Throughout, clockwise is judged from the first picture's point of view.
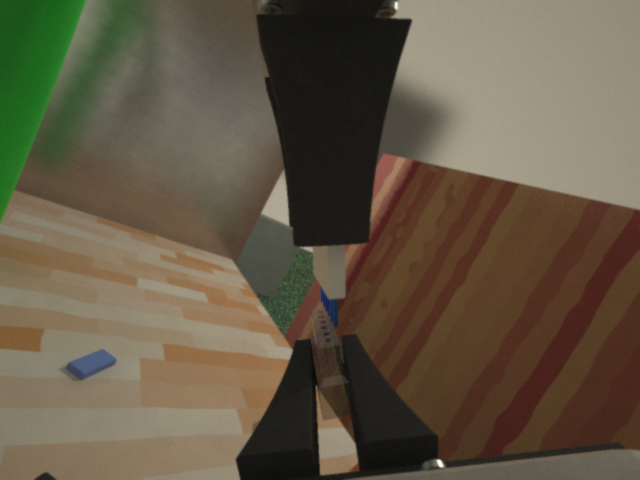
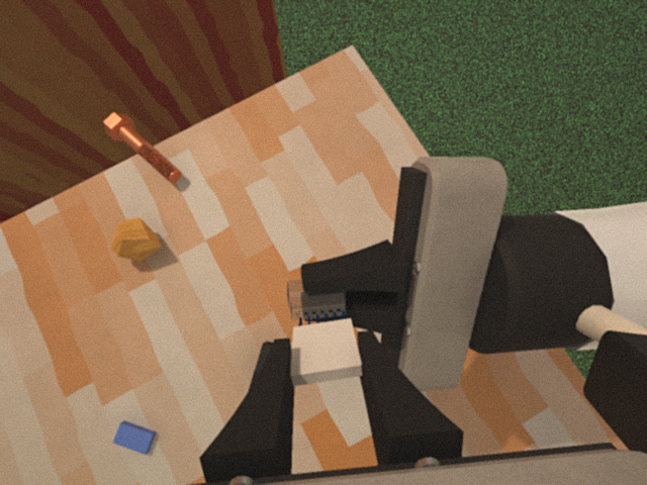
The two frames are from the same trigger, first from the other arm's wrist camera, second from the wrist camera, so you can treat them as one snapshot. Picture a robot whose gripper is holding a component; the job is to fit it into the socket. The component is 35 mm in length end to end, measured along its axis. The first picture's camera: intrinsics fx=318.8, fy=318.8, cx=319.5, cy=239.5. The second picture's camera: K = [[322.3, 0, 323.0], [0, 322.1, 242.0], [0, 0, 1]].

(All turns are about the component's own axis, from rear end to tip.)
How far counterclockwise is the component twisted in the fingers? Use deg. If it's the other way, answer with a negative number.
4

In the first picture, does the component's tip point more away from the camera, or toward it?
away
